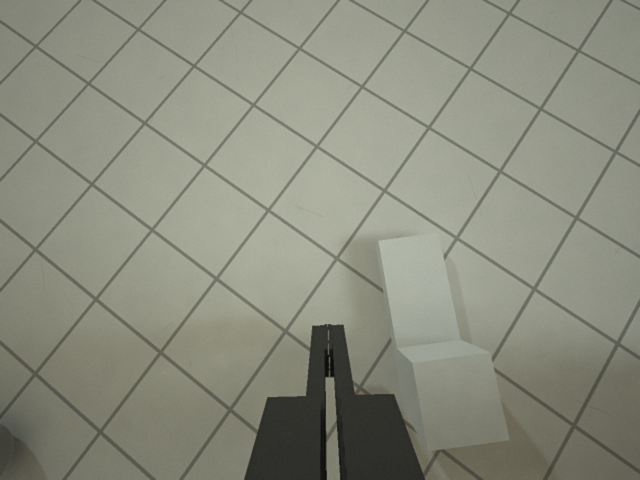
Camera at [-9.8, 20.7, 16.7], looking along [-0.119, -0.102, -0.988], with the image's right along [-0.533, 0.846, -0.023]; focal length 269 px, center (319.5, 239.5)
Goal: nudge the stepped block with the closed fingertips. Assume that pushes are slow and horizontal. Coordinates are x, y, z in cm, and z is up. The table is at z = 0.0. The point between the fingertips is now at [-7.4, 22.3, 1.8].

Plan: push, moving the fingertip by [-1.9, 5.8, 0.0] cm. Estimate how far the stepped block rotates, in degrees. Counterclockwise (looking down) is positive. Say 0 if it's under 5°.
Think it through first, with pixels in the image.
The push goes from [328, 336] to [442, 367].
In the image, it goes mostly right.
The center of mass is at [432, 350].
The push's line passes below the center of mass.
Pushing right, below the center of mass, turns it counterclockwise.
Answer: 22

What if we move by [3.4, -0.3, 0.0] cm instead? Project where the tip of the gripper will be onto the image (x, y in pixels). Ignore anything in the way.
[288, 390]

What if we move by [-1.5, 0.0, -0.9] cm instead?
[341, 310]

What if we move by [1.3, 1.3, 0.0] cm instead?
[336, 371]

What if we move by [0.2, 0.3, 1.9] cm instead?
[332, 353]

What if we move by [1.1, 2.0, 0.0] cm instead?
[349, 376]

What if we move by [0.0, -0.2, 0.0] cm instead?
[324, 333]
